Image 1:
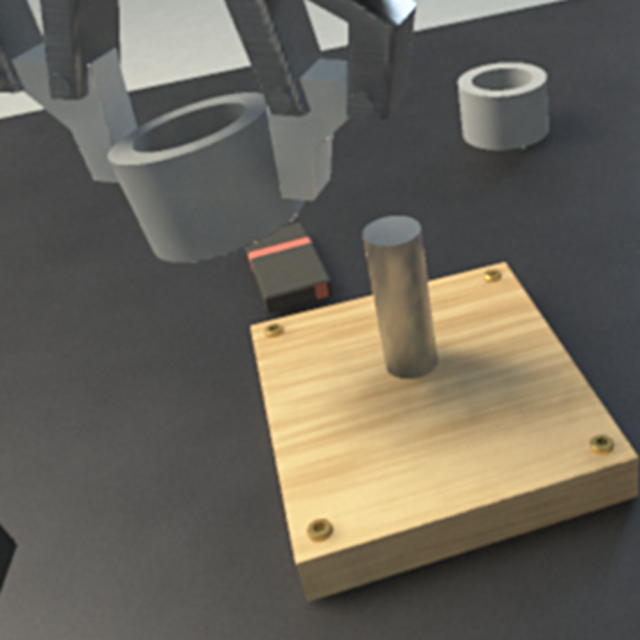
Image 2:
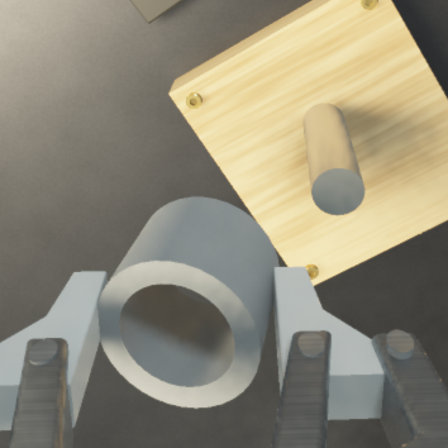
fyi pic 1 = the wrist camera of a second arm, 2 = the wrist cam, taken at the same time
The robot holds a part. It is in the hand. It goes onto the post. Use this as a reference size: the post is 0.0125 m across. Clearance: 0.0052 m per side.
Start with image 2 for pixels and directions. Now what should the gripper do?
Swing the part's tail end 10.3° right, pivoting on its leading end. Shift the part 30 mm right and 12 mm closer to the camera. Then push it straight on.
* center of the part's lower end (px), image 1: (231, 220)
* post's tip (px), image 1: (391, 230)
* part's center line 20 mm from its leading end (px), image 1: (192, 133)
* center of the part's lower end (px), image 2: (208, 261)
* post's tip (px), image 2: (338, 192)
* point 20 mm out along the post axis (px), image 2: (350, 249)
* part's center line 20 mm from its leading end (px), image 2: (178, 330)
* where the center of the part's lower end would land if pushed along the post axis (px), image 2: (212, 237)
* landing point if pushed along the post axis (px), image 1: (240, 254)
